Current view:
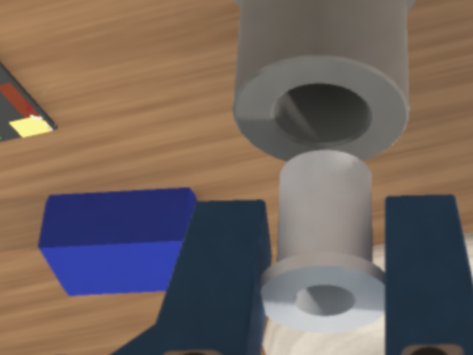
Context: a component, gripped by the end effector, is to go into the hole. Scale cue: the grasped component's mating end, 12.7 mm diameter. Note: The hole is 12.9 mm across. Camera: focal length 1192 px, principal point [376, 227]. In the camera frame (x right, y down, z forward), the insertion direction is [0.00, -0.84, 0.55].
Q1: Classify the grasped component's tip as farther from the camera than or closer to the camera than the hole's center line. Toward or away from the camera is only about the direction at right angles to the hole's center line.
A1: farther
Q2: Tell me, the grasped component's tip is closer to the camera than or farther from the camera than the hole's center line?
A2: farther
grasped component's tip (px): [325, 178]
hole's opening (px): [321, 116]
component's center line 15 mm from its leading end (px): [324, 270]
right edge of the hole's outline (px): [368, 117]
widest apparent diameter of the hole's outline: 95 px
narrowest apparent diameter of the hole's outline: 59 px
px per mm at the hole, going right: 7.4
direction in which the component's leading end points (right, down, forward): [-0.02, -0.83, 0.56]
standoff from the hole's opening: 5.4 mm
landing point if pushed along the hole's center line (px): [326, 146]
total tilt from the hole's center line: 0.8°
